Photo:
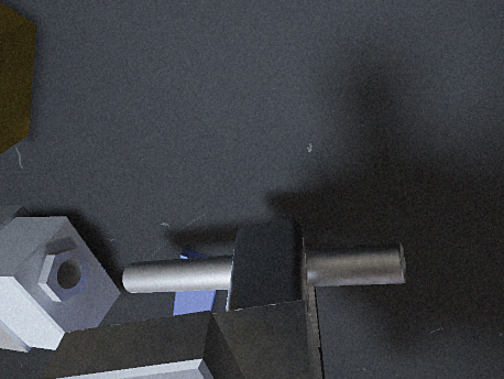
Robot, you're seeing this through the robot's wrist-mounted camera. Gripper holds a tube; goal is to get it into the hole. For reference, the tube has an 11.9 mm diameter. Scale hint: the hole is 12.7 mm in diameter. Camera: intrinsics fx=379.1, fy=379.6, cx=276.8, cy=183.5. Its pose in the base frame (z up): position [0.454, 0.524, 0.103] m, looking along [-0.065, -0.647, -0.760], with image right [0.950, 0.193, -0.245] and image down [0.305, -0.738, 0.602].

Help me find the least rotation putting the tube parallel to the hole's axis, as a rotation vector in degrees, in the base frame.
[0, -1, -7]
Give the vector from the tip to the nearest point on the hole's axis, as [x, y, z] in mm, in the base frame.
[0.0, 0.0, 0.0]
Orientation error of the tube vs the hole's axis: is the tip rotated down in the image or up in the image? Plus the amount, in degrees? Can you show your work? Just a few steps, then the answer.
Tip at [134, 277]
50 mm back along its center line: [243, 271]
If it were straight, that would be at [248, 283]
The difference has a component of 11.9 px up in the image
At about 2.93 px/mm, that's 11.9 / 2.93 = 4.1 mm
Its back end leans asin(4.1 / 50) = 5° that way, so its tip points down in the image
=> Down, 5 deg
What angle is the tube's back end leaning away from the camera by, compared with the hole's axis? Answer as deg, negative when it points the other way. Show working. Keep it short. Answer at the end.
If it were straight, the tube would be seen about 50° from end-on
It's seen about 46° from end-on
Its back end leans 50 - 46 = 4° toward the camera, so its tip points away from the camera
=> -4
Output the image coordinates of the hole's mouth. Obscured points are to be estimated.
[69, 273]
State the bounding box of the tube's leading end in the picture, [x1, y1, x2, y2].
[122, 262, 144, 292]
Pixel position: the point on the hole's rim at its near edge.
[57, 273]
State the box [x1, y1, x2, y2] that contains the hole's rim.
[57, 258, 82, 289]
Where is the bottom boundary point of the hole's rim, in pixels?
[67, 289]
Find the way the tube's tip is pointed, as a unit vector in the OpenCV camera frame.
[-0.91, 0.14, 0.39]
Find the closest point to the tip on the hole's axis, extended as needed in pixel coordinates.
[134, 277]
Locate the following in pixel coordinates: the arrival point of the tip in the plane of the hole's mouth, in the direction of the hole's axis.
[70, 273]
